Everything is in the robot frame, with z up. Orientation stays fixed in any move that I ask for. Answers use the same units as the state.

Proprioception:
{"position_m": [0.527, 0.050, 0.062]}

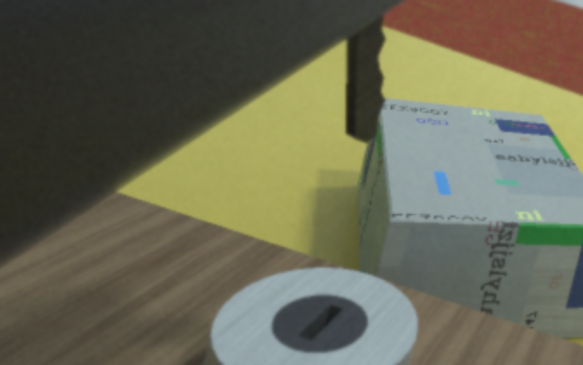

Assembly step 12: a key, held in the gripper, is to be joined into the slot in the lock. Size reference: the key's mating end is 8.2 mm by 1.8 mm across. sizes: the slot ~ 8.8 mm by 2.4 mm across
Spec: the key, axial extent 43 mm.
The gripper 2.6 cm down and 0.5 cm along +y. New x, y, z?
[0.527, 0.055, 0.036]
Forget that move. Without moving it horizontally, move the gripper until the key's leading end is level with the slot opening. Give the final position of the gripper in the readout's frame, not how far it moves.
[0.527, 0.050, 0.032]
